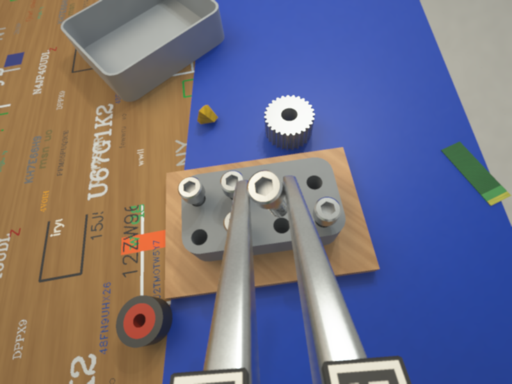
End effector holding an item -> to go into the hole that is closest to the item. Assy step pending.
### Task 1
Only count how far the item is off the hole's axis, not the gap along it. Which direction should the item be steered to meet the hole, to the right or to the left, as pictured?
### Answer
It should be steered to the right.

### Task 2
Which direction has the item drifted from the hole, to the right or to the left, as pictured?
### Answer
It has drifted to the left.

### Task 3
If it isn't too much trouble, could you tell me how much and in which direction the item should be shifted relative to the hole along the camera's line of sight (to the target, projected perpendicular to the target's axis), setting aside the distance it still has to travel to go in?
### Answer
1.6 mm toward the camera

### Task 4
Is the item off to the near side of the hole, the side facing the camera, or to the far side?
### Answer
far

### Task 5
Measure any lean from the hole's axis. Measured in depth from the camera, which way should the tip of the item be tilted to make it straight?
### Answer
Toward the camera

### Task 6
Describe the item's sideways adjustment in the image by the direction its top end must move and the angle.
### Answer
Right, 8°

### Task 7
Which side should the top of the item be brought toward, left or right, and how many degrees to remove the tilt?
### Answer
Right, 8°
